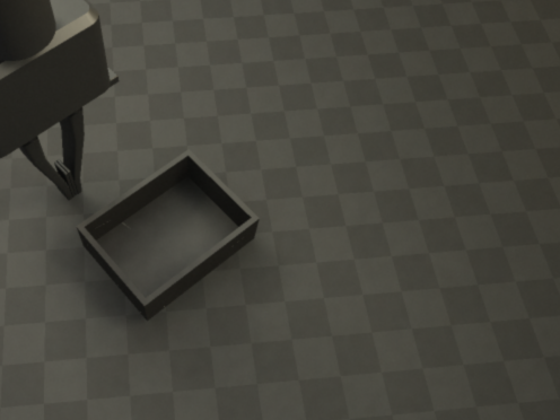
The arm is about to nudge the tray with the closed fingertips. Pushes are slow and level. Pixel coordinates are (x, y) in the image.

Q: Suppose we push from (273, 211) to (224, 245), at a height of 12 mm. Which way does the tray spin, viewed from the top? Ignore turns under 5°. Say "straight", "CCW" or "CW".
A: CW

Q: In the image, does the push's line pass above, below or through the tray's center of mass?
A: Below it

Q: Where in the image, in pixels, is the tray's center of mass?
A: (168, 235)

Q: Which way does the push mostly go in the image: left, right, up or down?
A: left
